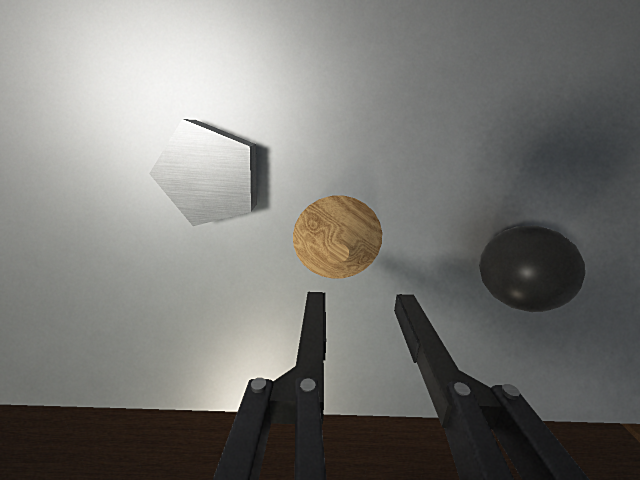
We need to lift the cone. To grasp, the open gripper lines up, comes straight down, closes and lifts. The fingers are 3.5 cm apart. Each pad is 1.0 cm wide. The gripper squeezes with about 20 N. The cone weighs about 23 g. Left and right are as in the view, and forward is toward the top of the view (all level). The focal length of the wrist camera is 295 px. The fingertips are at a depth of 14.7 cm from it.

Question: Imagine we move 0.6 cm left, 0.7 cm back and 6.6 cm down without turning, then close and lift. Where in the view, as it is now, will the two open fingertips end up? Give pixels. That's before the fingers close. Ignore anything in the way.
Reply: (316, 256) and (365, 257)

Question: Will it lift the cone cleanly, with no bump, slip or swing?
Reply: No
